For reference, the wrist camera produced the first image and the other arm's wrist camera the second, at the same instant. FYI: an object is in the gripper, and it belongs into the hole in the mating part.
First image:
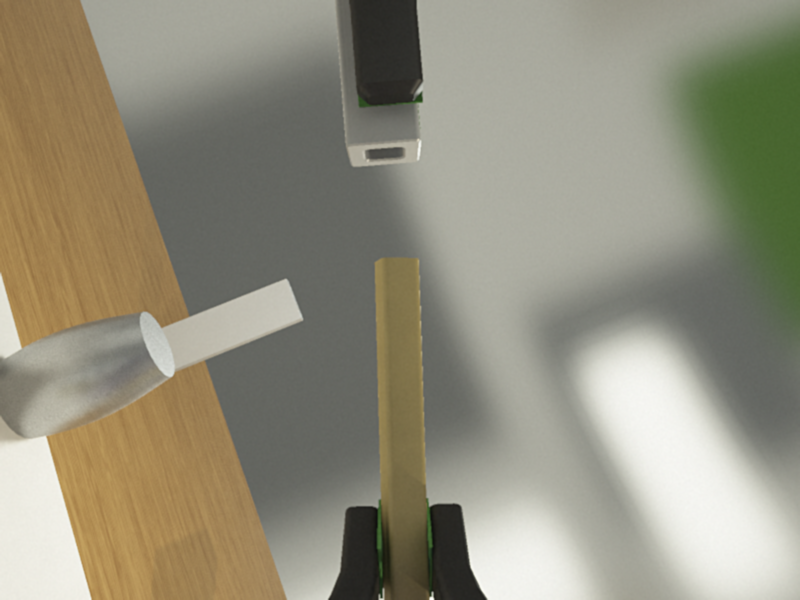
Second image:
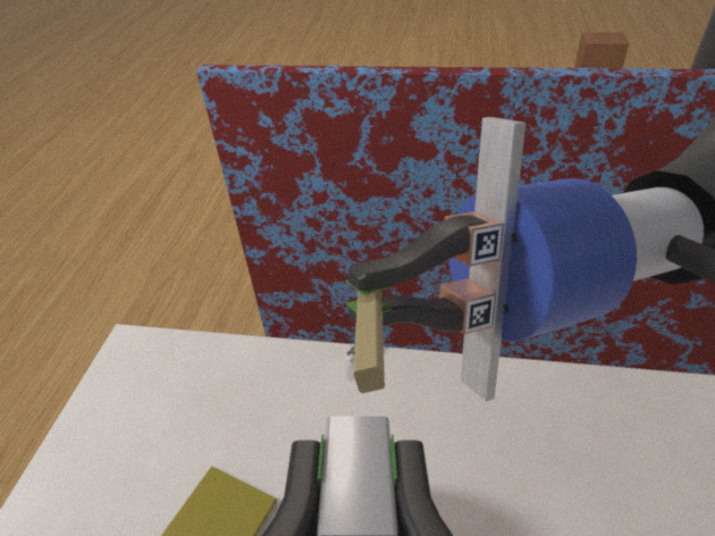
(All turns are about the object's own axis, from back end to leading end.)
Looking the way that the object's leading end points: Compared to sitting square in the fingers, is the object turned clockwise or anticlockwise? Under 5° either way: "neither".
clockwise
